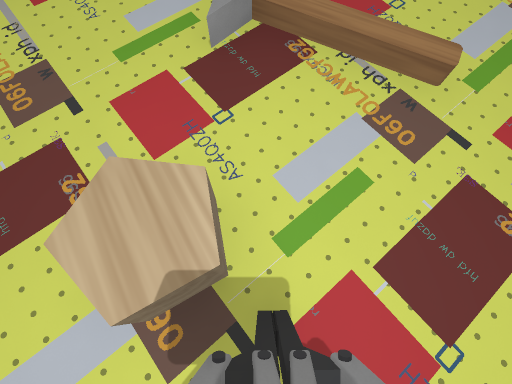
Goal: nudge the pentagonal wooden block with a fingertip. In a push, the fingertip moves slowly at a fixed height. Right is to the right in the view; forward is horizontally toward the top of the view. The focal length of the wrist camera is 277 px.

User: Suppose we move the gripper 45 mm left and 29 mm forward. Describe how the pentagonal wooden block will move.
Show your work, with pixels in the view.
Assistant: The push goes from (272, 321) to (185, 259).
In the view, it goes mostly left.
The center of mass is at (154, 237). Projected to the push's height, it's at (163, 243).
The push's line passes through the center of mass.
Pushing left, through the center of mass, slides it with almost no turn.
Answer: It slides along with almost no turn.

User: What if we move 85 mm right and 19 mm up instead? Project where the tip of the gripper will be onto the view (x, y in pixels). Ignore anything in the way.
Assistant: (477, 323)

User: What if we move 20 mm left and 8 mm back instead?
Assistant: (231, 339)

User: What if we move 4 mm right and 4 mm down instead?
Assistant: (280, 322)
